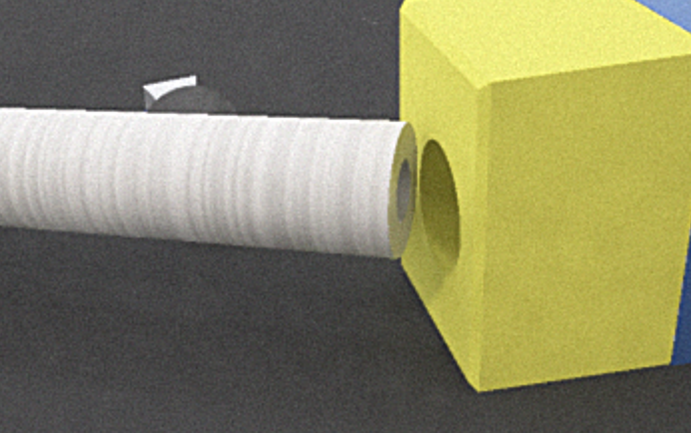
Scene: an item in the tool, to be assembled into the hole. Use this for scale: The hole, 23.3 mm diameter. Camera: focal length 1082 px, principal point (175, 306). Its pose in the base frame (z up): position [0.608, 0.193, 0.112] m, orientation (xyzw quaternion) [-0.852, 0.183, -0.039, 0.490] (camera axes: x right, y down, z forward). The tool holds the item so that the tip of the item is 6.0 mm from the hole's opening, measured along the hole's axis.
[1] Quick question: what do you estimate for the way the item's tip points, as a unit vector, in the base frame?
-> [0.73, -0.68, 0.01]
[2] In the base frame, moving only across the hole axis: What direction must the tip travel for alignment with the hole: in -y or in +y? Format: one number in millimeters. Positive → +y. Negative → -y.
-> -1
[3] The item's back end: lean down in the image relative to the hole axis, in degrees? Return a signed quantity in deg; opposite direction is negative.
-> -12
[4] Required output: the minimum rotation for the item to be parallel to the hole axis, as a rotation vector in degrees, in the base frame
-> [0, 1, 28]
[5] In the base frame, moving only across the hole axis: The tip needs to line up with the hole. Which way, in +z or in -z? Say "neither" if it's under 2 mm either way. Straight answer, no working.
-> -z
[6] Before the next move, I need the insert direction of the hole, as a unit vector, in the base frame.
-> [0.96, -0.26, 0.00]
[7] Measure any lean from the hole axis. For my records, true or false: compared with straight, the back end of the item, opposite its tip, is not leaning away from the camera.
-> False
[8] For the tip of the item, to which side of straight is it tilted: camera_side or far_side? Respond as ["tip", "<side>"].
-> ["tip", "camera_side"]
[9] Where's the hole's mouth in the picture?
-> (438, 207)
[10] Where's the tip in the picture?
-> (403, 190)
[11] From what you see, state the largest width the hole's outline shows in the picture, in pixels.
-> 136 px
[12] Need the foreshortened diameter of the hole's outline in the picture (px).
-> 37 px
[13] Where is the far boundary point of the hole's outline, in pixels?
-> (421, 209)
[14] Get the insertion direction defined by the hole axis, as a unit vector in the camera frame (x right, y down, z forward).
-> [0.99, -0.14, 0.02]
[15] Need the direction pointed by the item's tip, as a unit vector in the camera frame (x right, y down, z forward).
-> [0.92, 0.10, -0.39]
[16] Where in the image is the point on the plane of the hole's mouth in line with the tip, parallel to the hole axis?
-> (438, 185)
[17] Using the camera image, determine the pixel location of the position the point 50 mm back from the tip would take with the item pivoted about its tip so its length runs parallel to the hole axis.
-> (109, 232)
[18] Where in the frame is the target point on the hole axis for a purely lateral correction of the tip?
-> (404, 212)
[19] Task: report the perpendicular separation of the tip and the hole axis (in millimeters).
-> 4 mm
